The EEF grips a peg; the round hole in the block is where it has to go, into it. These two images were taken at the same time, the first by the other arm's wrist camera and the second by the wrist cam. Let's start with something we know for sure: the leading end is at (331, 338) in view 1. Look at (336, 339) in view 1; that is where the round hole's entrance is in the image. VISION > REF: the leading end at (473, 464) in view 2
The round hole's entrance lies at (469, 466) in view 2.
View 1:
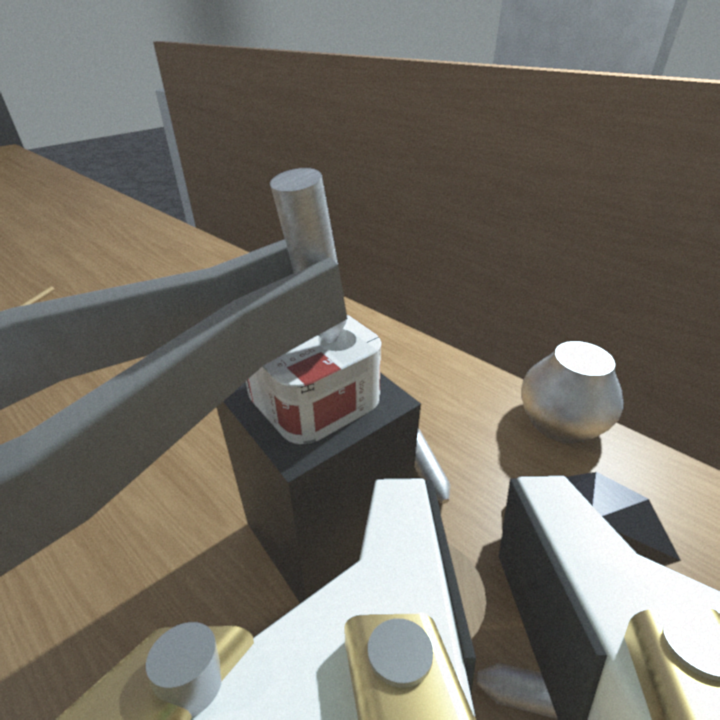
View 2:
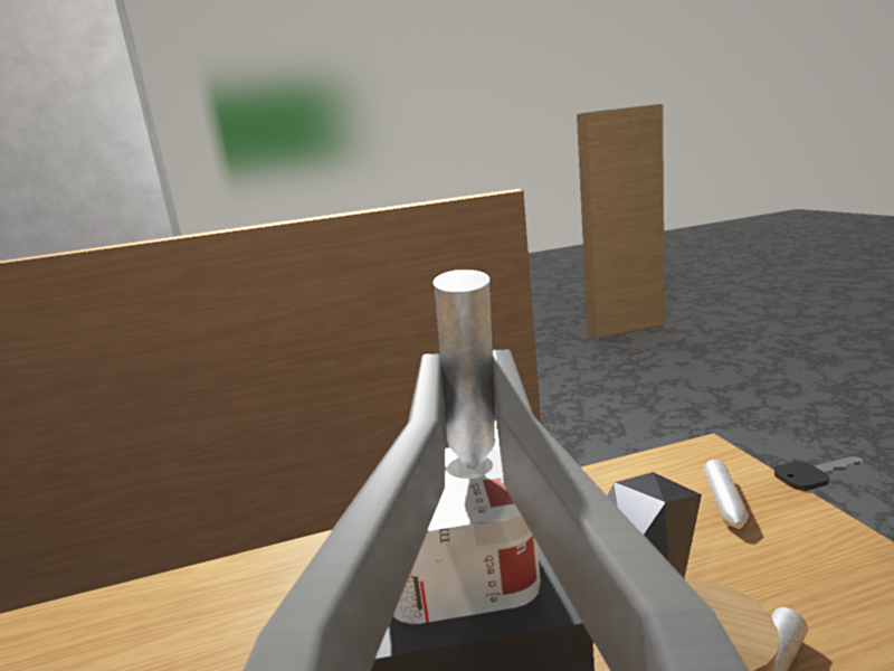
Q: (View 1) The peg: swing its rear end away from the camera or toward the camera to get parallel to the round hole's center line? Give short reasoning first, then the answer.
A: If it were straight, the peg would be seen about 55° from end-on
It's seen about 49° from end-on
Its rear end leans 55 - 49 = 6° toward the camera, so its leading end points away from the camera
So: Away
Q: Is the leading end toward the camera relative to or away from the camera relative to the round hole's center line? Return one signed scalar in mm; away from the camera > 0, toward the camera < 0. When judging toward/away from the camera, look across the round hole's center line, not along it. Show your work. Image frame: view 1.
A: View 1: leading end at (331, 338), round hole at (336, 339)
View 2: leading end at (473, 464), round hole at (469, 466)
Let g be the gap along the axis, d the offset away from view 1's camera, and s the offset to the right in view 1
s ≈ -1.9 mm
In view 1 it looks 0.3 mm out along the axis: 0.82 g + 0.57 d = 0.3
In view 2 it looks 1.1 mm across the axis (right is positive): -0.87 d + 0.5 s = 1.1
Solving: g = 2.0 mm, d = -2.4 mm
So: -2.4
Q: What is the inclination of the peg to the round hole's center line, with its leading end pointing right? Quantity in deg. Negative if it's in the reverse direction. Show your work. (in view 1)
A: Leading end at (331, 338)
50 mm back along its center line: (299, 195)
If it were straight, that would be at (323, 185)
The difference has a component of 24.2 px left
At about 3.84 px/mm, that's 24.2 / 3.84 = 6.3 mm
Its rear end leans asin(6.3 / 50) = 7° that way, so its leading end points right
So: 7
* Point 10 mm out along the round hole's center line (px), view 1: (335, 314)
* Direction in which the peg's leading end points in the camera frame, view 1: [0.12, 0.70, 0.70]
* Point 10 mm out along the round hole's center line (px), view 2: (465, 434)
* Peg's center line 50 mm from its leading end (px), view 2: (462, 297)
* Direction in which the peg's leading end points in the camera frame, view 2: [0.07, 0.89, 0.45]
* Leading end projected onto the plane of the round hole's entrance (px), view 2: (474, 470)
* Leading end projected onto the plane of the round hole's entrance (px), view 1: (331, 343)
